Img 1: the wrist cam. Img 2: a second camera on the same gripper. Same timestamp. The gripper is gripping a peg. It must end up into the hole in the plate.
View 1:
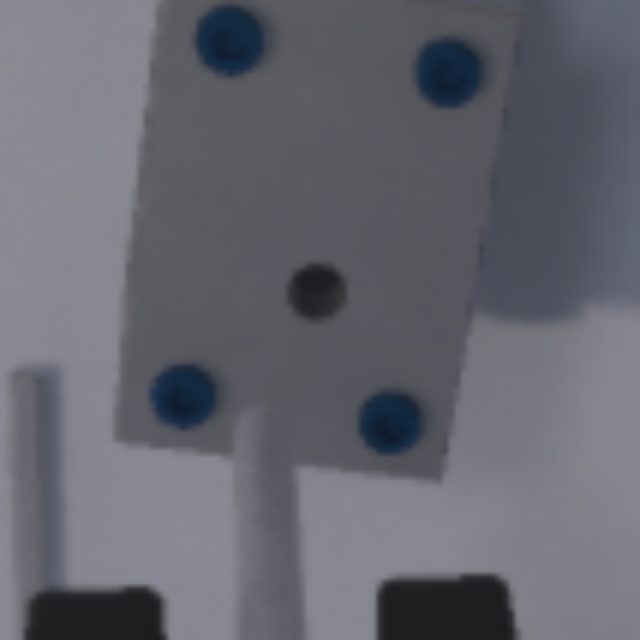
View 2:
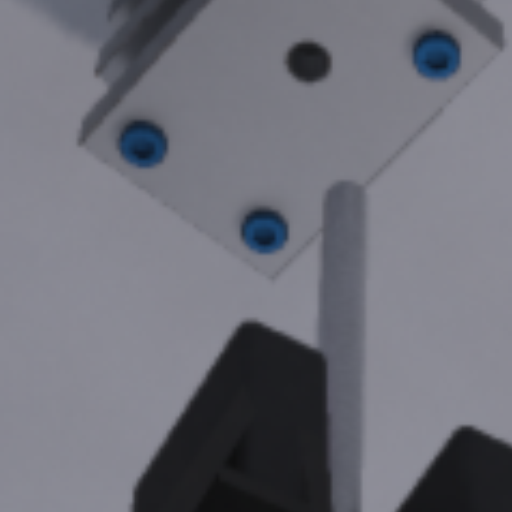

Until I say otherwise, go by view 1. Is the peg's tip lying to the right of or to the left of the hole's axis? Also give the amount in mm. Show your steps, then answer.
Leading end at (264, 432), hole at (318, 293)
Gap along the axis ≈ 27.1 mm
Pushed straight in, it lands at (258, 306)
Its miss has a component of 59.8 px to the left
Scale that way ≈ 11.87 px/mm
Offset = 59.8 / 11.87 = 5.0 mm
Answer: Left, 5.0 mm
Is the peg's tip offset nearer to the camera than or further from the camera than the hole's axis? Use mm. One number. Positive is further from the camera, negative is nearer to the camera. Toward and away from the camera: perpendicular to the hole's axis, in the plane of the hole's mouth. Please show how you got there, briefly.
View 1: leading end at (264, 432), hole at (318, 293)
View 2: leading end at (346, 200), hole at (308, 62)
Let g be the gap along the axis, d the offset away from view 1's camera, and s the offset to the right in view 1
s ≈ -5.0 mm
In view 1 it looks 10.1 mm out along the axis: 0.35 g + 0.94 d + 0.03 s = 10.1
In view 2 it looks 13.6 mm out along the axis: 0.46 g - 0.81 d - 0.36 s = 13.6
Solving: g = 27.1 mm, d = 0.8 mm
Answer: 0.8
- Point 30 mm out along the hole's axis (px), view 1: (330, 432)
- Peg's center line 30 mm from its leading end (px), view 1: (271, 607)
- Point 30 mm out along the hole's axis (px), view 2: (298, 199)
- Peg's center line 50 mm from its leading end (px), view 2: (334, 504)
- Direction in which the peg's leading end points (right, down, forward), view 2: [-0.05, -0.62, 0.78]
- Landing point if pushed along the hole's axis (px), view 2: (351, 76)
